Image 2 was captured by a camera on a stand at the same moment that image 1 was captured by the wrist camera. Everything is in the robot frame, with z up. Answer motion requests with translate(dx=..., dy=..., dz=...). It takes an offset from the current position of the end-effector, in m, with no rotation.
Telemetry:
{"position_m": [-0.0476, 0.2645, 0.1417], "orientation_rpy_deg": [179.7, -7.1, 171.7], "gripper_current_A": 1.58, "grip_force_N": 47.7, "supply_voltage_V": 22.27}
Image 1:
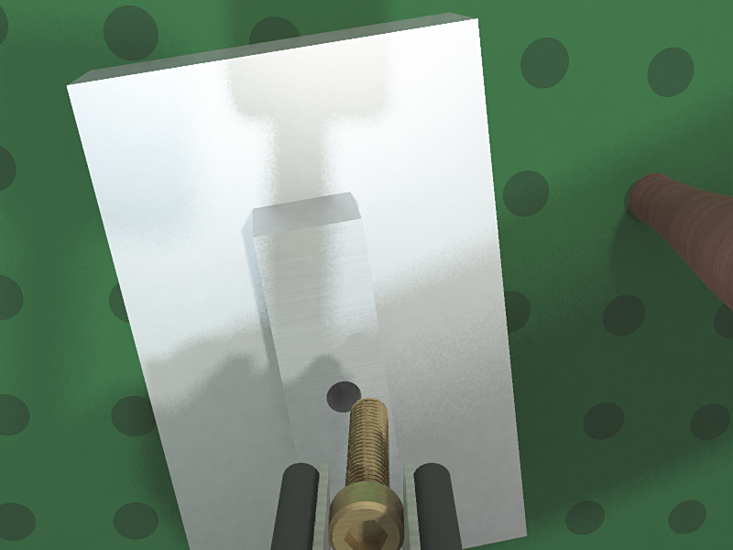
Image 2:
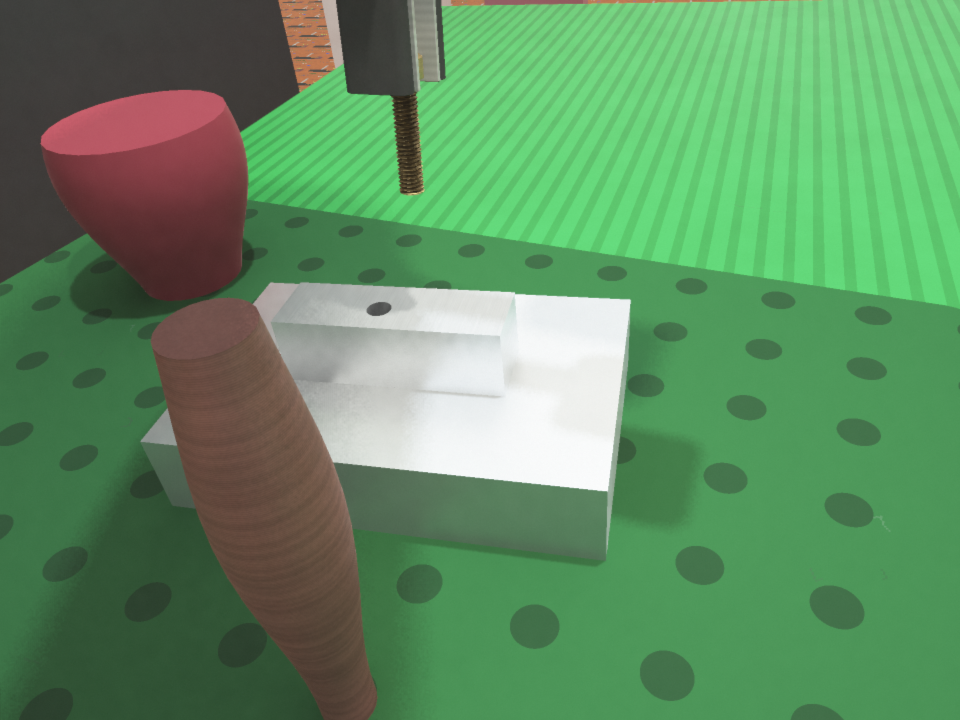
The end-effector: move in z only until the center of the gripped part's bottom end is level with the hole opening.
translate(dx=0.0000, dy=0.0000, dz=-0.0484)
